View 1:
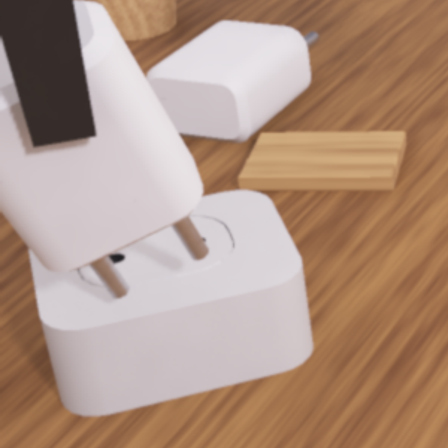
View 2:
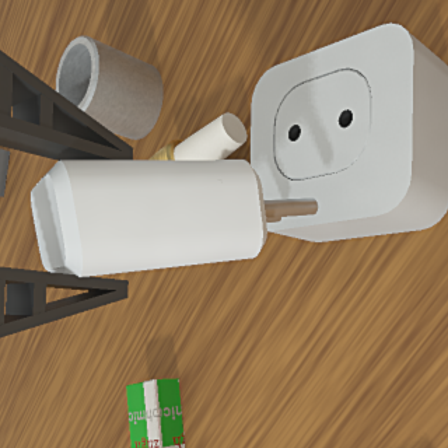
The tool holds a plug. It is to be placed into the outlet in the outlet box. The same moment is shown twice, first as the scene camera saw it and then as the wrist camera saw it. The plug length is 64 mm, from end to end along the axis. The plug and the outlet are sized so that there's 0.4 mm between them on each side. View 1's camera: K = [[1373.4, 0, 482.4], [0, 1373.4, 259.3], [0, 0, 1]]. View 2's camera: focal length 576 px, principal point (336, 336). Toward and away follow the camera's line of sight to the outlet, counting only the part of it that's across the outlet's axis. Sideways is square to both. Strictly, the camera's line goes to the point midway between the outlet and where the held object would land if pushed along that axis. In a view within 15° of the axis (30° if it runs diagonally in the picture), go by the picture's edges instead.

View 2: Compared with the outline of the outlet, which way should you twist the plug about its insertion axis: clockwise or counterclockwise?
Twist it counterclockwise.
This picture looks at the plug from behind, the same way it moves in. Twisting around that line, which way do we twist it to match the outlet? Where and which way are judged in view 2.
Counterclockwise.
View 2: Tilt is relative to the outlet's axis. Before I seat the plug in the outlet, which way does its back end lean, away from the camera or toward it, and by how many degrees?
Away from the camera, by 12 degrees.
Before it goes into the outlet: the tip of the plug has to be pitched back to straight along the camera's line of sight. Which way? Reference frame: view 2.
Away from the lens
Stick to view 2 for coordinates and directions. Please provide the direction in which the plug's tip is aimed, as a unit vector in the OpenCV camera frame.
[0.81, -0.17, 0.56]
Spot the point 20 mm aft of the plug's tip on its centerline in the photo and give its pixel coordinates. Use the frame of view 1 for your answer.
(119, 211)
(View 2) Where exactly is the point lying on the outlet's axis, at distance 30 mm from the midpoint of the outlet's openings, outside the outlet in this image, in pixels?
(242, 88)
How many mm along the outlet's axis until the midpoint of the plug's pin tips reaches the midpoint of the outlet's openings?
8 mm
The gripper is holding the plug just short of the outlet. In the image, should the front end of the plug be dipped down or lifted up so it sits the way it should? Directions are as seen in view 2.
down
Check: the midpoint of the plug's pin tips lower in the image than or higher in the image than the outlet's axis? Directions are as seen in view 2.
Lower
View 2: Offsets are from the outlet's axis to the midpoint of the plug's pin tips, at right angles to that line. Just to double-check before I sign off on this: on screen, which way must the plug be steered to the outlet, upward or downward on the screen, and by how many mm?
Upward, 24 mm
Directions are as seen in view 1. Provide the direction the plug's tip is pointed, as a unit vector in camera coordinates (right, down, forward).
[0.26, 0.65, 0.71]
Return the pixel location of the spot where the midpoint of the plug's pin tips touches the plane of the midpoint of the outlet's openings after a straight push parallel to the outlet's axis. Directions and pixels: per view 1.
(167, 304)
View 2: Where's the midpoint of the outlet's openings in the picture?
(319, 126)
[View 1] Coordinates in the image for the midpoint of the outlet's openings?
(155, 250)
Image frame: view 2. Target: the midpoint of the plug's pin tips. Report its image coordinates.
(296, 210)
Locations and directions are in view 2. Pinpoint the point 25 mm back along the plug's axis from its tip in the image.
(212, 215)
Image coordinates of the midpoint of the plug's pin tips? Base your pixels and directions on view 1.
(161, 273)
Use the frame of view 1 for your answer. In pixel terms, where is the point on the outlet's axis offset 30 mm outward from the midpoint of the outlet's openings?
(132, 135)
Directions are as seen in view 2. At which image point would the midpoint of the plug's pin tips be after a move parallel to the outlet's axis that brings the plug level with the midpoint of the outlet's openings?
(314, 215)
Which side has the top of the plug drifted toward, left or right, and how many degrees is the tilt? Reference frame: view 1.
Left, 17°
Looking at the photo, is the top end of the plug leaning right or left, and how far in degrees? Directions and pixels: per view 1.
Left, 17°
